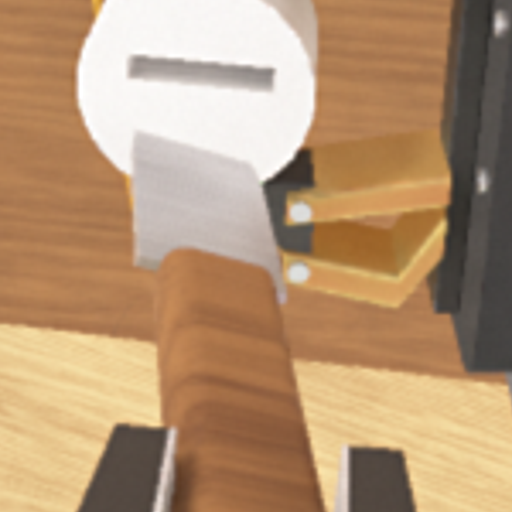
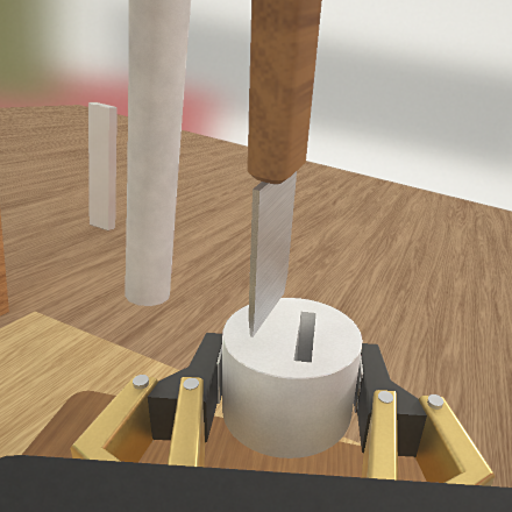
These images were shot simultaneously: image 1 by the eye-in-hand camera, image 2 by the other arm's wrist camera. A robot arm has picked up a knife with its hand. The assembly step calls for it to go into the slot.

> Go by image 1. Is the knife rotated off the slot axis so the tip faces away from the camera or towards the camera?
away
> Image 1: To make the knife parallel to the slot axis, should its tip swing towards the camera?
yes
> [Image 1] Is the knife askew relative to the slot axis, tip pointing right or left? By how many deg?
left, 9°
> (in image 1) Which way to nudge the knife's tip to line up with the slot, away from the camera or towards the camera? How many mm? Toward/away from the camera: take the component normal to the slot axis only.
towards, 12.9 mm
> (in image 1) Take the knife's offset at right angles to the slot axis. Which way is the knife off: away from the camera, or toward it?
away
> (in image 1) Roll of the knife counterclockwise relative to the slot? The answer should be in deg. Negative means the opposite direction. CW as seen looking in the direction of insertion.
-16
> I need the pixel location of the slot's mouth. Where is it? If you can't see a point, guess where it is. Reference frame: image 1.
(201, 73)
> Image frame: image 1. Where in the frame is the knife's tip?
(193, 147)
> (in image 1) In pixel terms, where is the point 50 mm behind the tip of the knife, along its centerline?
(212, 278)
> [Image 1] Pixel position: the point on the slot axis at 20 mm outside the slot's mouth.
(190, 116)
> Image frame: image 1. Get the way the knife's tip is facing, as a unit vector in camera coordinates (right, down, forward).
[-0.14, -0.44, 0.89]
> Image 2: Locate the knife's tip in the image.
(268, 313)
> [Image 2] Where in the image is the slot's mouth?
(305, 334)
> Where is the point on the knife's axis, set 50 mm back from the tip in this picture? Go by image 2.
(277, 173)
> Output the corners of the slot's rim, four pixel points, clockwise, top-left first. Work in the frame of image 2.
(301, 311), (316, 312), (311, 362), (293, 360)
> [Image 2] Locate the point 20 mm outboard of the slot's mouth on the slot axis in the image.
(310, 281)
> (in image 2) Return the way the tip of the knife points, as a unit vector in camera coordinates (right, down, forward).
[-0.09, 0.84, 0.54]
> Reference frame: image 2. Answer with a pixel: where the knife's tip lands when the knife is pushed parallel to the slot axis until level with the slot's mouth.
(267, 330)
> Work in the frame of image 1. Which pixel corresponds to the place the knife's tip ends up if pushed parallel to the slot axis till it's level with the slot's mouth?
(196, 133)
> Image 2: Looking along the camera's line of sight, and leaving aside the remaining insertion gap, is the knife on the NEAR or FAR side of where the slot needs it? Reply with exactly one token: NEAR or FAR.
FAR
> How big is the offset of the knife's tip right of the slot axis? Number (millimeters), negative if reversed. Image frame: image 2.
-13.0
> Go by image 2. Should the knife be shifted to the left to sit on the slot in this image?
No
